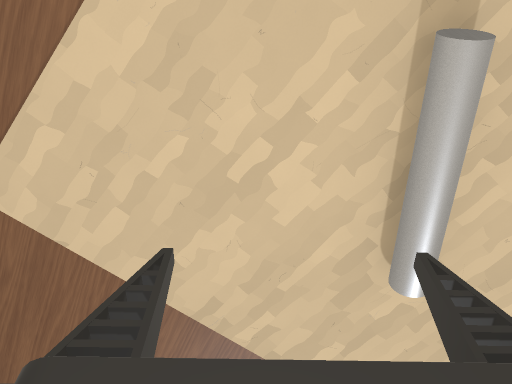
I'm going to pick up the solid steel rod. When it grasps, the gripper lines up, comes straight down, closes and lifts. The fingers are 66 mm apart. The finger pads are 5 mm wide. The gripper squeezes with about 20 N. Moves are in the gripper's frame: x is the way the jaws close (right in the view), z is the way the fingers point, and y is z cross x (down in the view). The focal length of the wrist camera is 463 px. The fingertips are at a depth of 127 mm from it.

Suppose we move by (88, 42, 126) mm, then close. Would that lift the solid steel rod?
Yes

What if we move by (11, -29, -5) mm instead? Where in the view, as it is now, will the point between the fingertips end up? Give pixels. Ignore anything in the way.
(349, 173)

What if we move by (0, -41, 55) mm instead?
(290, 55)
